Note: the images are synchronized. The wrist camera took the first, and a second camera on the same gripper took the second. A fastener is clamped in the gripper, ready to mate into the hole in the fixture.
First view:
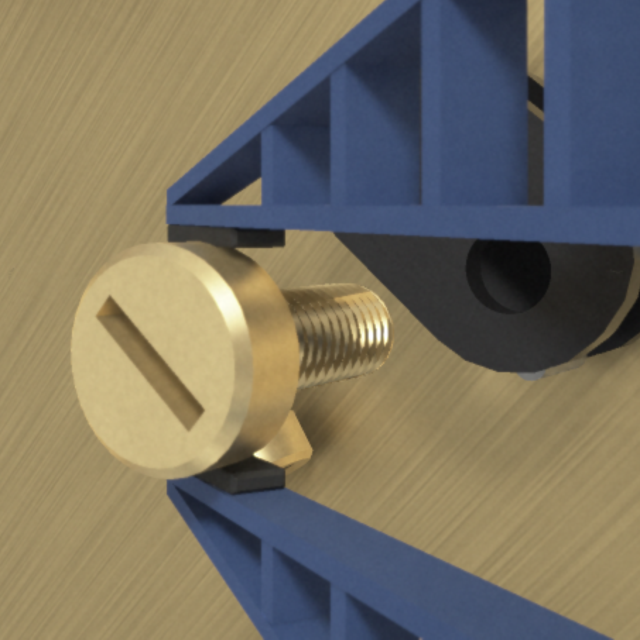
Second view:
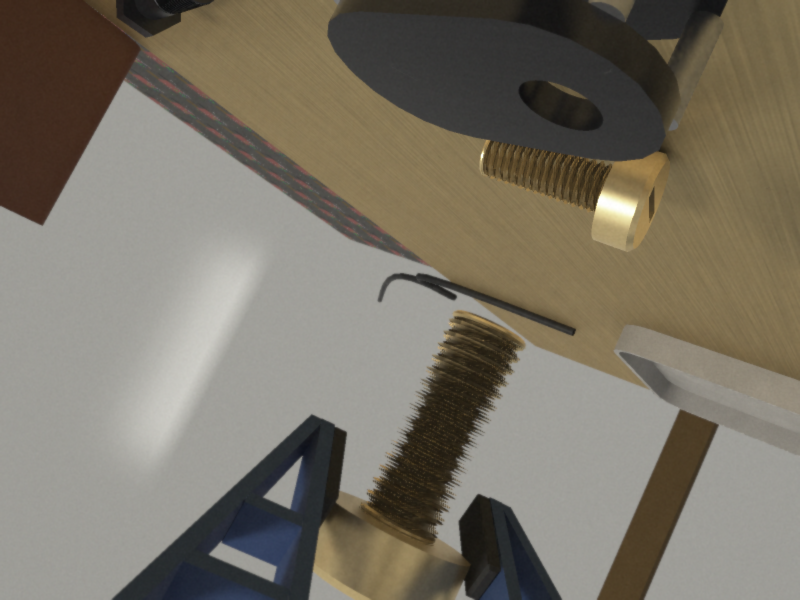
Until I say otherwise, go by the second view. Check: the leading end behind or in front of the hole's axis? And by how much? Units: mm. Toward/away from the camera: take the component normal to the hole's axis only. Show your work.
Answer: The second view: leading end at [490, 327], hole at [560, 106]
The first view: leading end at [353, 329], hole at [507, 269]
Let g be the gap along the axis, d the offset away from the second view's camera, and s the offset to the right in the second view
s ≈ 4.5 mm
In the second view it looks 31.9 mm out along the axis: 0.92 g + 0.4 d - 0.01 s = 31.9
In the first view it looks 19.1 mm out along the axis: 0.4 g + 0.91 d - 0.13 s = 19.1
Solving: g = 31.3 mm, d = 7.9 mm
Answer: 7.9 mm behind
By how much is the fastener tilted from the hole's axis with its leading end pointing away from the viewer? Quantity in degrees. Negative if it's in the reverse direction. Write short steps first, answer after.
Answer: Leading end at [490, 327]
30 mm back along its center line: [399, 519]
If it were straight, that would be at [399, 518]
The difference has a component of 1.1 px toward the viewer
At about 1.09 px/mm, that's 1.1 / 1.09 = 1.0 mm
Its rear end leans asin(1.0 / 30) = 2° that way, so its leading end points away from the viewer
Answer: 2
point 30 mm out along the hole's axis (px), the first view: [405, 279]
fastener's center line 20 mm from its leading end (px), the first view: [264, 343]
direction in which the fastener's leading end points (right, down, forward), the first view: [0.63, 0.02, 0.78]
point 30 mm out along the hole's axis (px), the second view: [468, 297]
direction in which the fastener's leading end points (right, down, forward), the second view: [0.44, -0.89, 0.15]
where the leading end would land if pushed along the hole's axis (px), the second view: [579, 139]
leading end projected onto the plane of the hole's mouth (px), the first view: [464, 312]
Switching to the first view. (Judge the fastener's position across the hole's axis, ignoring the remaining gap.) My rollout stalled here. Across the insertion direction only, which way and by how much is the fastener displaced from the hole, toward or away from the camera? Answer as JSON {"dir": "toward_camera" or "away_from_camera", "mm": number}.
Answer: {"dir": "away_from_camera", "mm": 7.5}
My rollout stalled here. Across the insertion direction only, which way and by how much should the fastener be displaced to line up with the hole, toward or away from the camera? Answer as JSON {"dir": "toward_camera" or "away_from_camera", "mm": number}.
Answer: {"dir": "toward_camera", "mm": 7.5}
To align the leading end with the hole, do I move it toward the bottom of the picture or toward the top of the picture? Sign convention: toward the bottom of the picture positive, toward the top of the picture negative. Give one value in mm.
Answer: -5.3
